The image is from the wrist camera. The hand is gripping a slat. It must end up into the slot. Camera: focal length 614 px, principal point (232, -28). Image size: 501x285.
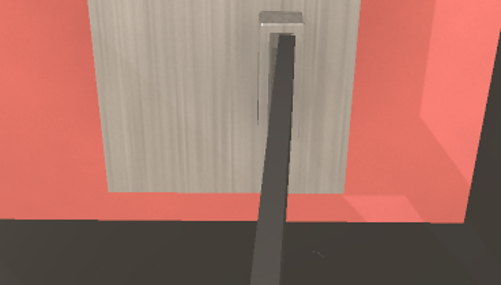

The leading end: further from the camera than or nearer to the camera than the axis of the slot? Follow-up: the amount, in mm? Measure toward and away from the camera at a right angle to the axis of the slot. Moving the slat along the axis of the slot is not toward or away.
nearer, 0.5 mm

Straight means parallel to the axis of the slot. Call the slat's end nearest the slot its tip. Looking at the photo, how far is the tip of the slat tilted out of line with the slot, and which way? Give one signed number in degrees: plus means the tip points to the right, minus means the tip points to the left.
6°

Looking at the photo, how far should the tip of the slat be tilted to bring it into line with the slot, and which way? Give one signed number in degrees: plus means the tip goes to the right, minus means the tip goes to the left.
-6°
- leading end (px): (285, 83)
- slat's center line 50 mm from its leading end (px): (270, 269)
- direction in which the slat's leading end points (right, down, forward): [0.13, -0.40, 0.91]

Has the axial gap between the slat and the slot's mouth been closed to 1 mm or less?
yes
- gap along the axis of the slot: 0.4 mm
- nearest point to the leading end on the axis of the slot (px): (280, 86)
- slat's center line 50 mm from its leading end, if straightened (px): (306, 270)
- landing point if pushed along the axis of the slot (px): (285, 82)
